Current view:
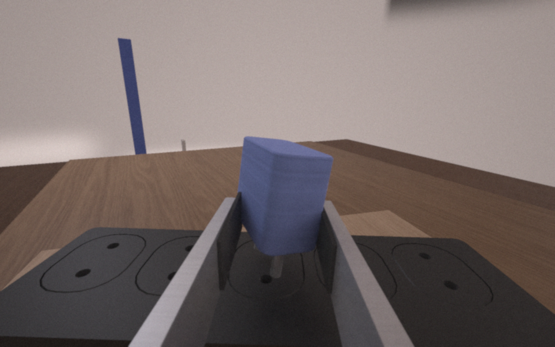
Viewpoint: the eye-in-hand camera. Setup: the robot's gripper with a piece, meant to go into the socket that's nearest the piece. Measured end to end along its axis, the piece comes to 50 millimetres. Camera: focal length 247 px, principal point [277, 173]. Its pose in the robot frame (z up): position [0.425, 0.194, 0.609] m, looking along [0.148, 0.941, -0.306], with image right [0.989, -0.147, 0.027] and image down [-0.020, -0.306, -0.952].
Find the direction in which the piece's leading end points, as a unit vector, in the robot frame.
[-0.13, -0.05, -0.99]
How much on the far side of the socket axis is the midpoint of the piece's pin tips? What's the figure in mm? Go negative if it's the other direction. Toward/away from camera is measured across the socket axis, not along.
-2.7
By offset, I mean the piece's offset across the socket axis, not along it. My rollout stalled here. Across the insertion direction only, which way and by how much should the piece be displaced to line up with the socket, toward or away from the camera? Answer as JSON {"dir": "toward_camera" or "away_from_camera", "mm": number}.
{"dir": "away_from_camera", "mm": 2.7}
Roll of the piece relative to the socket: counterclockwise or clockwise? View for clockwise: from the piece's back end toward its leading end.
counterclockwise
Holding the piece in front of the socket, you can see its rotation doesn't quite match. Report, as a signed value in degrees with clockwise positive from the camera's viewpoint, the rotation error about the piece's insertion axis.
-25 degrees
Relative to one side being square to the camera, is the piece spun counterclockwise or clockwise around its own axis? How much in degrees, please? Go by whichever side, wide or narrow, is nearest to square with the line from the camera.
counterclockwise, 27°
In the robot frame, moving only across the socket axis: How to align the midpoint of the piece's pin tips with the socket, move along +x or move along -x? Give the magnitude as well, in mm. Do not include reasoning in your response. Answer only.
+x, 0.8 mm
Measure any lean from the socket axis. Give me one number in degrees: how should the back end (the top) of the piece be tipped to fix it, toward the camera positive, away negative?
+4°
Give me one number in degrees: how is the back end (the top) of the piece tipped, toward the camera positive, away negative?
-4°
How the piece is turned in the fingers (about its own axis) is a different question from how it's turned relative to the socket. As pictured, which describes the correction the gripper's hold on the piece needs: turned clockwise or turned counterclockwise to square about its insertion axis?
It needs to be turned clockwise.
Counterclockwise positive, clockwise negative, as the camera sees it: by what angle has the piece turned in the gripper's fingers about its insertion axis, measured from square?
25°
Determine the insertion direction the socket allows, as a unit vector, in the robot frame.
[0.00, 0.00, -1.00]
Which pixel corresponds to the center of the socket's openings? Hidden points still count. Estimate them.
[267, 263]
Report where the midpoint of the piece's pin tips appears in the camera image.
[266, 261]
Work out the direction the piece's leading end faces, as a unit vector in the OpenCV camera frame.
[-0.15, 0.96, 0.24]
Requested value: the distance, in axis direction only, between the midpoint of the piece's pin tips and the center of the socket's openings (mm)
3.3 mm
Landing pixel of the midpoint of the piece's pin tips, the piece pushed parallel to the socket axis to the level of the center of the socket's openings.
[266, 267]
